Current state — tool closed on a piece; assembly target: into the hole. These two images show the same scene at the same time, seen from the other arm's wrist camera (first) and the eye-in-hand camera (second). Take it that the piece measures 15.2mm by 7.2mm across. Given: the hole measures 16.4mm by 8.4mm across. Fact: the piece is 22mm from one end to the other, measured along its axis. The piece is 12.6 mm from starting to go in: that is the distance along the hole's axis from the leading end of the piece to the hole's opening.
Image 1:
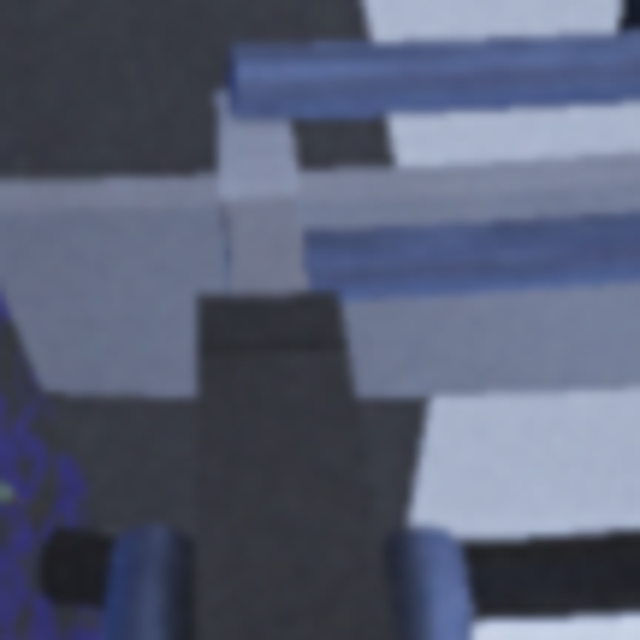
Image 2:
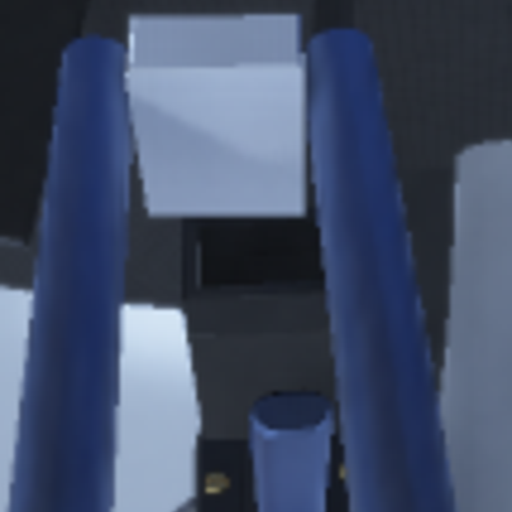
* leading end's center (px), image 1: (264, 263)
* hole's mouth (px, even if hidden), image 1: (269, 382)
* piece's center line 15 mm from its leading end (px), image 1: (258, 184)
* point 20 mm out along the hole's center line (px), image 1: (259, 259)
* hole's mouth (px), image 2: (274, 251)
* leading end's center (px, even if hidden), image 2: (227, 190)
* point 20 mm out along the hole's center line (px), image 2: (269, 141)
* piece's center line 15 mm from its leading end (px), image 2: (219, 95)
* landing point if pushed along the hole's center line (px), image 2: (233, 256)
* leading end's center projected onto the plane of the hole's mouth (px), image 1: (271, 342)
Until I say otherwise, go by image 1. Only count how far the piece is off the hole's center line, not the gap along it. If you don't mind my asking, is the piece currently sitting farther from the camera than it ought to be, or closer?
closer
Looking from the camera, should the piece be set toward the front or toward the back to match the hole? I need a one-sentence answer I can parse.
It should be set toward the back.
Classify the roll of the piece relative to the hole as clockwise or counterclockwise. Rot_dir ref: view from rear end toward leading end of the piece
clockwise
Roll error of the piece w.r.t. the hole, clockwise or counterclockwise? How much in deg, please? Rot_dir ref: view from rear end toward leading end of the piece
3° clockwise
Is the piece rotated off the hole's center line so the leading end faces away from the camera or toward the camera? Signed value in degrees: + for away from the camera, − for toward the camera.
0
